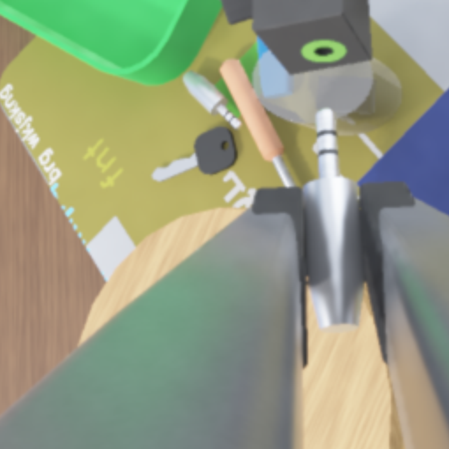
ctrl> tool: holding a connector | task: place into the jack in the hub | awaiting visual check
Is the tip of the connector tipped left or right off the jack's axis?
left
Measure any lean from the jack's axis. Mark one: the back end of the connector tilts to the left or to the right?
right
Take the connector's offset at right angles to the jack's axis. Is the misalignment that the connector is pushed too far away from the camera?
Yes
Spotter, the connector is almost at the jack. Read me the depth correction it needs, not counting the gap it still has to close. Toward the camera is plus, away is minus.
+1.3 mm
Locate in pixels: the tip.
[325, 111]
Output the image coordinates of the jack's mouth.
[323, 51]
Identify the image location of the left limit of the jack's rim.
[313, 51]
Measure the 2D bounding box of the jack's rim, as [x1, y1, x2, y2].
[313, 46, 334, 56]
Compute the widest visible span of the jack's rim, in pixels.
20 px
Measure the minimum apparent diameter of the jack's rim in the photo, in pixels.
10 px
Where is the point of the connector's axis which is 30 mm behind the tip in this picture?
[336, 286]
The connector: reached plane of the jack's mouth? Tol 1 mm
no
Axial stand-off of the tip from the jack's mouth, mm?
11.5 mm
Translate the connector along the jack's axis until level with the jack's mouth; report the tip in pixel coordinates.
[324, 54]
